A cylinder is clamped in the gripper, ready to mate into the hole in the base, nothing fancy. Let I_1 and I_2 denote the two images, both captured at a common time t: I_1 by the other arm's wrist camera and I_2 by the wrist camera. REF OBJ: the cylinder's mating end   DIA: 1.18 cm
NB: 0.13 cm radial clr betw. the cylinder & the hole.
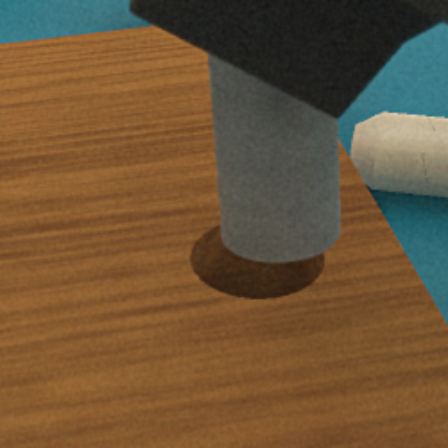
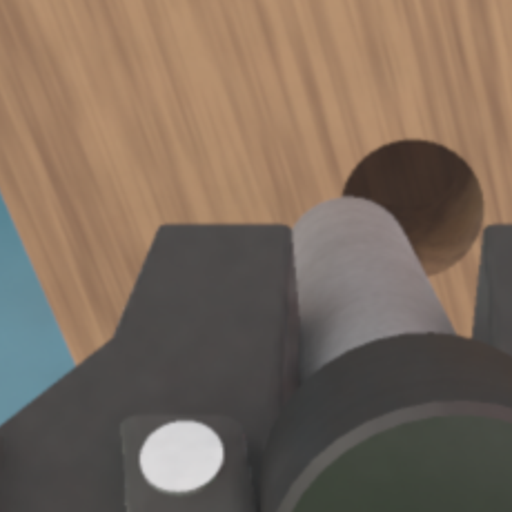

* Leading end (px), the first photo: (280, 232)
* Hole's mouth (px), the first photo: (257, 257)
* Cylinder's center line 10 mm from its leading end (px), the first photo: (276, 140)
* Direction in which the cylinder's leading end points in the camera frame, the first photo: [0.09, 0.83, 0.55]
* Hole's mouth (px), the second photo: (412, 210)
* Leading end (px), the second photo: (346, 259)
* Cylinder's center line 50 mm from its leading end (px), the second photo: (423, 499)
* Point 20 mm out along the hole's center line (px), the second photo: (419, 283)
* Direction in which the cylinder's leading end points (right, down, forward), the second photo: [-0.11, -0.40, 0.91]
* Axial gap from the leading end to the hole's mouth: 8 mm
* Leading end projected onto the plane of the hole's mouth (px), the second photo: (348, 232)
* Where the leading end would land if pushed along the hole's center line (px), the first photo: (278, 294)
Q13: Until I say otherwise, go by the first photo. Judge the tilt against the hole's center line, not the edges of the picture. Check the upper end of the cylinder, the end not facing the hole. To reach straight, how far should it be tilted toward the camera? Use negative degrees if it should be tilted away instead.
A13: 6°
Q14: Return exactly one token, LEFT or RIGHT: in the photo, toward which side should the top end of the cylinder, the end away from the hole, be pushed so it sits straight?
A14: RIGHT
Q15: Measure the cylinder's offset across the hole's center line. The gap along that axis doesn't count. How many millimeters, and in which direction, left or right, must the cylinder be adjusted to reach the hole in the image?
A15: 2 mm, left
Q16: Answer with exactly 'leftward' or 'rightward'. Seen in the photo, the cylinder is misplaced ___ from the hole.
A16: rightward
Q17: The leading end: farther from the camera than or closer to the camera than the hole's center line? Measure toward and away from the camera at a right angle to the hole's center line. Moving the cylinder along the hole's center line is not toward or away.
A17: Closer
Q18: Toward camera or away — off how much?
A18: 6 mm toward the camera.
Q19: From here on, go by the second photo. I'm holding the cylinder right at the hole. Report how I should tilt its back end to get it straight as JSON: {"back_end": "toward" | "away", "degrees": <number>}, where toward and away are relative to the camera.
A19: {"back_end": "away", "degrees": 4}
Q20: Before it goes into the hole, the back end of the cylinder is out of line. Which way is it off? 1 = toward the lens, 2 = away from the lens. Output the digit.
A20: 1
